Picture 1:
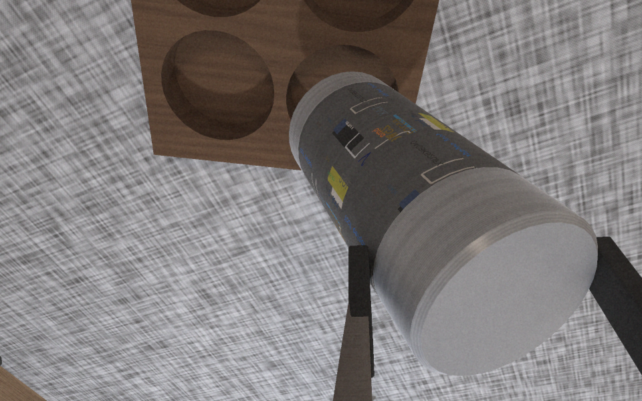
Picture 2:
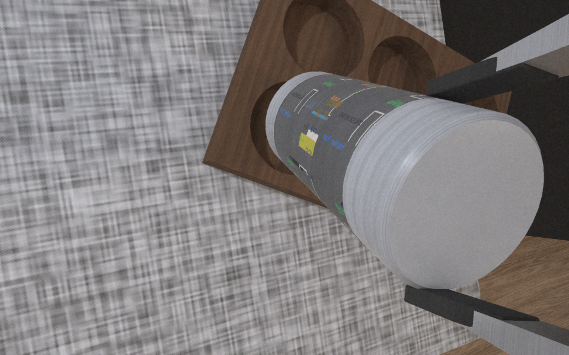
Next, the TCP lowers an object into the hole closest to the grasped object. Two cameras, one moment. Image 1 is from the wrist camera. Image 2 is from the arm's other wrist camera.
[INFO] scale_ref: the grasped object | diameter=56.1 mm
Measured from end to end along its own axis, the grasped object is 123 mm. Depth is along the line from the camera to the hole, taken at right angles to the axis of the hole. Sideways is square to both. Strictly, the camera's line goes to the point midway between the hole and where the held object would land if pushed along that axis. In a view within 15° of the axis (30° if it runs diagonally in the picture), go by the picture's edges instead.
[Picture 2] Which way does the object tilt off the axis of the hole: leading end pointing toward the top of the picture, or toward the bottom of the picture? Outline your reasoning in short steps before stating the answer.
Leading end at (312, 121)
50 mm back along its center line: (352, 144)
If it were straight, that would be at (360, 103)
The difference has a component of 35.4 px toward the bottom of the picture
At about 2.23 px/mm, that's 35.4 / 2.23 = 15.9 mm
Its back end leans asin(15.9 / 50) = 19° that way, so its leading end points toward the top of the picture
=> Up
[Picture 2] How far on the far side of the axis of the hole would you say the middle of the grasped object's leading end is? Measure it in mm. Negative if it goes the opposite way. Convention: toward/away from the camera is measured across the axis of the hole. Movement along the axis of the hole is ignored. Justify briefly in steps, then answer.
Picture 2: leading end at (312, 121), hole at (295, 128)
Picture 1: leading end at (343, 128), hole at (342, 102)
Let g be the gap along the axis, d the offset away from picture 2's camera, and s the offset downward in picture 2
s ≈ 0.0 mm
In picture 2 it looks 10.0 mm out along the axis: 0.42 g + 0.91 d = 10.0
In picture 1 it looks 12.3 mm out along the axis: 0.38 g - 0.75 d - 0.54 s = 12.3
Solving: g = 28.3 mm, d = -2.1 mm
=> -2.1
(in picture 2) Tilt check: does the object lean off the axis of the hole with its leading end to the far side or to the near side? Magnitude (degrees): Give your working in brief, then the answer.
Leading end at (312, 121)
50 mm back along its center line: (352, 144)
If it were straight, that would be at (360, 103)
The difference has a component of 16.8 px to the near side
At about 1.91 px/mm, that's 16.8 / 1.91 = 8.8 mm
Its back end leans asin(8.8 / 50) = 10° that way, so its leading end points to the far side
=> 10° to the far side
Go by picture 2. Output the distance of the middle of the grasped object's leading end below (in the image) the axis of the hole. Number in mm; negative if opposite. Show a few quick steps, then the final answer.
Leading end at (312, 121), hole at (295, 128)
Gap along the axis ≈ 28.4 mm
Pushed straight in, it lands at (292, 129)
Its miss has a component of 0.0 px toward the bottom of the picture
Scale that way ≈ 1.58 px/mm
Offset = 0.0 / 1.58 = 0.0 mm
=> 0.0
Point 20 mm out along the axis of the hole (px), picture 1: (341, 117)
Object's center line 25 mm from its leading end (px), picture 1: (364, 149)
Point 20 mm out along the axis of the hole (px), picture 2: (309, 123)
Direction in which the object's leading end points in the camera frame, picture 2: [-0.30, -0.33, 0.89]
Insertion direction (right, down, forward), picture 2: [-0.37, 0.03, 0.93]
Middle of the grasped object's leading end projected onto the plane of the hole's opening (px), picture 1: (344, 105)
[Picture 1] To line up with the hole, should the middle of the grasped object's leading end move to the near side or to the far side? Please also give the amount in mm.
1.7 mm to the near side
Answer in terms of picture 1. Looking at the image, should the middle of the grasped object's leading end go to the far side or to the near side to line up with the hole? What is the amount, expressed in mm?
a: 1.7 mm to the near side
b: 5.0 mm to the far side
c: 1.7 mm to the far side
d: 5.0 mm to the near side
a
